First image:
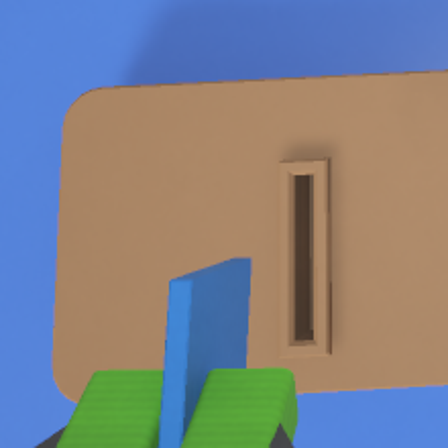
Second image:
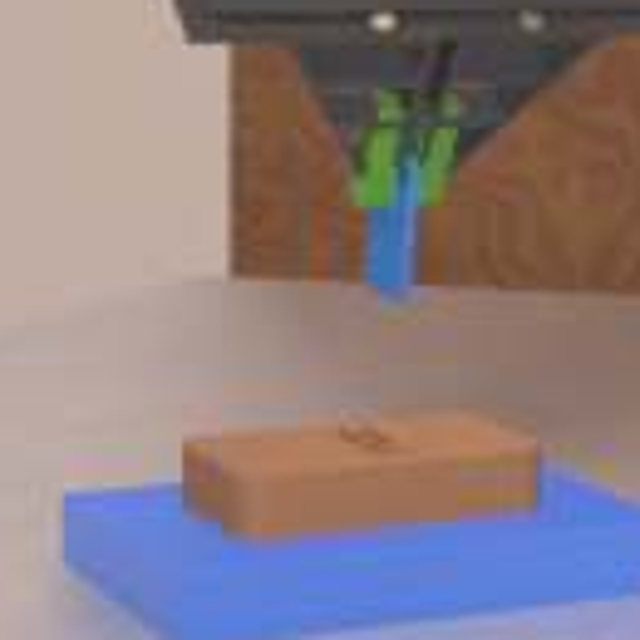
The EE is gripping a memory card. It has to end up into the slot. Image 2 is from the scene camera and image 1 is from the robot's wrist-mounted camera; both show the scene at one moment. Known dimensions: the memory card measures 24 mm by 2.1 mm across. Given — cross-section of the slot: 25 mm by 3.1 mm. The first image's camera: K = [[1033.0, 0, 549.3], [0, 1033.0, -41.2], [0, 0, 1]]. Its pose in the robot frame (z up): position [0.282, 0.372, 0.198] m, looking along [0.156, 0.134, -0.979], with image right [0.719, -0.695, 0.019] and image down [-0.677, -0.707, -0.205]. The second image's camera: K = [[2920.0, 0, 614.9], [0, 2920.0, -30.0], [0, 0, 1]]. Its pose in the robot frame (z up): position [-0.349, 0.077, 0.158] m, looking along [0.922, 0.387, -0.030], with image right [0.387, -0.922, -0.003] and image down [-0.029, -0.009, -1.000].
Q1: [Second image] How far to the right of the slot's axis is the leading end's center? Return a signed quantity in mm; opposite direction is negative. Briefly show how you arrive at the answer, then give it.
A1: Leading end at (386, 295), slot at (374, 434)
Gap along the axis ≈ 33.5 mm
Pushed straight in, it lands at (387, 441)
Its miss has a component of 12.5 px right
Scale that way ≈ 4.37 px/mm
Offset = 12.5 / 4.37 = 2.9 mm
Final answer: +2.9
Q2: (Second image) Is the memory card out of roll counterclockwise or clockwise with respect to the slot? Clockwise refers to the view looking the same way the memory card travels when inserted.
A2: Clockwise
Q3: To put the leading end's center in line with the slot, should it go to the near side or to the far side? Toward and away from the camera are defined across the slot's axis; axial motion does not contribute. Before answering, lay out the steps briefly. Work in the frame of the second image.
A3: The second image: leading end at (386, 295), slot at (374, 434)
The first image: leading end at (238, 359), slot at (302, 256)
Let g be the gap along the axis, d the offset away from the second image's camera, and s the offset to the right in the second image
s ≈ 2.8 mm
In the second image it looks 31.2 mm out along the axis: 0.98 g + 0.19 d = 31.2
In the first image it looks 9.0 mm across the axis (down is positive): -0.79 d + 0.61 s = 9.0
Solving: g = 33.6 mm, d = -9.2 mm
Final answer: Far side
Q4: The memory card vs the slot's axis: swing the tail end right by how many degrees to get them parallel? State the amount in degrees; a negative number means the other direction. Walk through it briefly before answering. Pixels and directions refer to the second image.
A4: Leading end at (386, 295)
20 mm back along its center line: (392, 207)
If it were straight, that would be at (385, 208)
The difference has a component of 6.7 px right
At about 4.41 px/mm, that's 6.7 / 4.41 = 1.5 mm
Its tail end leans asin(1.5 / 20) = 4° that way, so its leading end points left
Final answer: -4
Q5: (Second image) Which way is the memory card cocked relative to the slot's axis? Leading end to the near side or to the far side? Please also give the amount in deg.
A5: 2° to the near side
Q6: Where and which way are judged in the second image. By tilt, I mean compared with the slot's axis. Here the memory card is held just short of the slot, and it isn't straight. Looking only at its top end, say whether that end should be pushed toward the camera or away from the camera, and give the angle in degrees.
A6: Toward the camera, 2°
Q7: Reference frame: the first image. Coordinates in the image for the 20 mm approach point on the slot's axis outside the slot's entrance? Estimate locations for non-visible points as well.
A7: (271, 267)
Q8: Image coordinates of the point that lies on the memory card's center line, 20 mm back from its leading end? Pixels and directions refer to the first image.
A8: (201, 391)
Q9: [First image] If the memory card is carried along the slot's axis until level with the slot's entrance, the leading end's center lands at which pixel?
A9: (298, 321)
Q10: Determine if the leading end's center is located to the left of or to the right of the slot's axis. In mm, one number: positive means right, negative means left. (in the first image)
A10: -0.2
